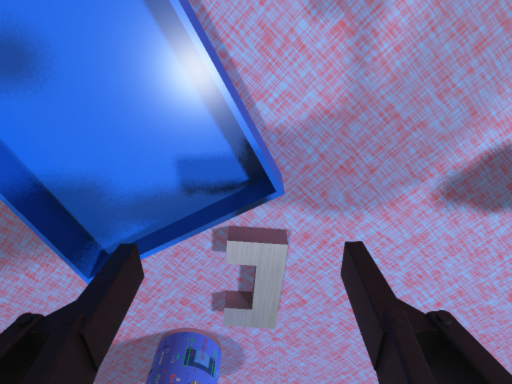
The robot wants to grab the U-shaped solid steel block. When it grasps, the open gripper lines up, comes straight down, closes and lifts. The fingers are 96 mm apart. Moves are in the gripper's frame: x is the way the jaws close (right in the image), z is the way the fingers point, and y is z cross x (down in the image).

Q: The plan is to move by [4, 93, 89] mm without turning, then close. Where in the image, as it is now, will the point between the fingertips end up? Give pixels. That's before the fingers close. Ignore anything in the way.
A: [255, 277]

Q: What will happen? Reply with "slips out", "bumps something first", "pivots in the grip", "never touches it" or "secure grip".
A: secure grip

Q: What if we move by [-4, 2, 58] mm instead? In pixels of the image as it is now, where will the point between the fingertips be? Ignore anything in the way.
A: [240, 203]

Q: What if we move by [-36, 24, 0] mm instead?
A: [173, 297]

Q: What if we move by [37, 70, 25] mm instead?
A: [304, 318]

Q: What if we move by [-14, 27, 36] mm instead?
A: [224, 257]
